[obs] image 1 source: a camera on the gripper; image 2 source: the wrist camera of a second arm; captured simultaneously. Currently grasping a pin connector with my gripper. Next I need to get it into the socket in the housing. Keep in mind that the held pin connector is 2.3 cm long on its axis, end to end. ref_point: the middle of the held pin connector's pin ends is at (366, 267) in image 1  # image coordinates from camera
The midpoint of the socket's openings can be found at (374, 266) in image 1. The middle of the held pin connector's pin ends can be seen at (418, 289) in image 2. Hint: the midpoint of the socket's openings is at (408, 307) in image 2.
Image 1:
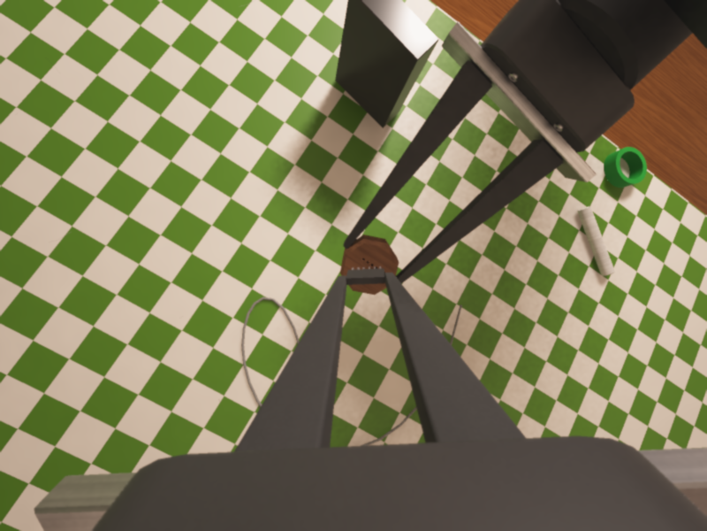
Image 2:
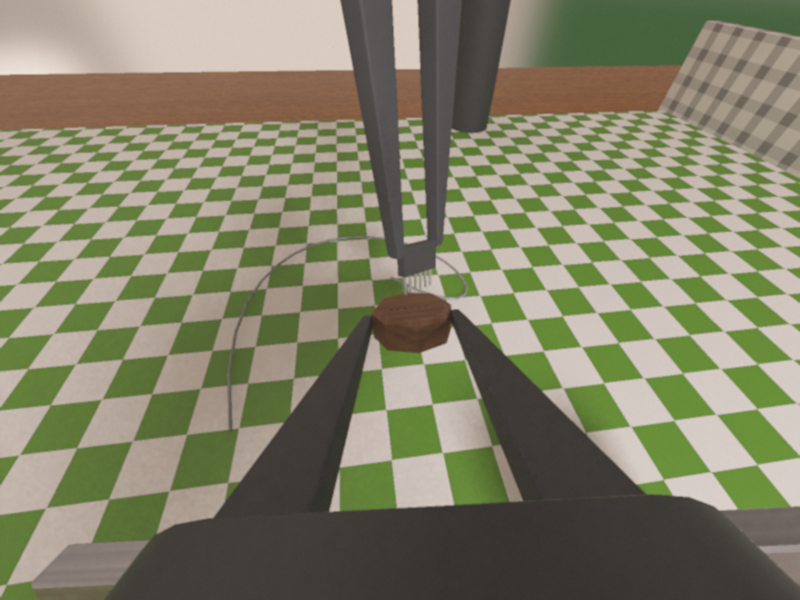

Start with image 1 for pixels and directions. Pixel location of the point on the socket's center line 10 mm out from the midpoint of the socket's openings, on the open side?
(374, 271)
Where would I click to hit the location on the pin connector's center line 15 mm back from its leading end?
(365, 275)
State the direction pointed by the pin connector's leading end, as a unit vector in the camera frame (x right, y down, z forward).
[0.07, -0.31, 0.95]
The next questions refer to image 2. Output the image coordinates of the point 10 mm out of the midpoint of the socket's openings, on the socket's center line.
(407, 288)
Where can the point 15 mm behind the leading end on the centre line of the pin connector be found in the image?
(417, 259)
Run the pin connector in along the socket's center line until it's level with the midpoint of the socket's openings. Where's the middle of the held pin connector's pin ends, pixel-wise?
(418, 305)
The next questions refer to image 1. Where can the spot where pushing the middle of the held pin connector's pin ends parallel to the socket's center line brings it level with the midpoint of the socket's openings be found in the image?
(366, 263)
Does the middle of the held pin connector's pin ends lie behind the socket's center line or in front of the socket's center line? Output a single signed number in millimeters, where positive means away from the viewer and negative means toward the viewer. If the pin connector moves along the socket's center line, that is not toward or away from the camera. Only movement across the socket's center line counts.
-2.4
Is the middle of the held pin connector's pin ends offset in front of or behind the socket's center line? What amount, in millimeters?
in front, 2.4 mm
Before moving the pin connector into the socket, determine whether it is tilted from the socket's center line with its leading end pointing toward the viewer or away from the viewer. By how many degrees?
0°
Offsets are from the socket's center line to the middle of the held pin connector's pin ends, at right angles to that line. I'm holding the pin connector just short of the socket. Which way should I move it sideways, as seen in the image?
Right.
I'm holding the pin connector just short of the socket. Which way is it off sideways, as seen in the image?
Left.
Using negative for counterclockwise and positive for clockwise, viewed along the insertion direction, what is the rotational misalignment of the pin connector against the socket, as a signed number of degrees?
-37°
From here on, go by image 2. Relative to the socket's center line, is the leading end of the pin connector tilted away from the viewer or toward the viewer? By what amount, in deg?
toward, 2°
